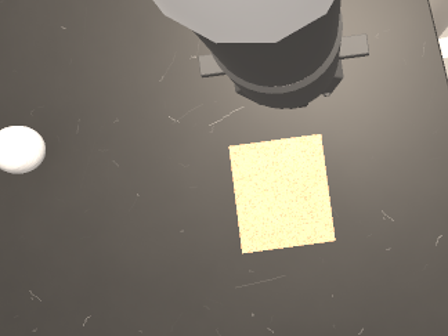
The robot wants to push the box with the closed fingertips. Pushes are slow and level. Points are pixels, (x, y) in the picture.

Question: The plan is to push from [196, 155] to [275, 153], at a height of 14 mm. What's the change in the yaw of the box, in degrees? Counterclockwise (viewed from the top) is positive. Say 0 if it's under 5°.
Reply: -43
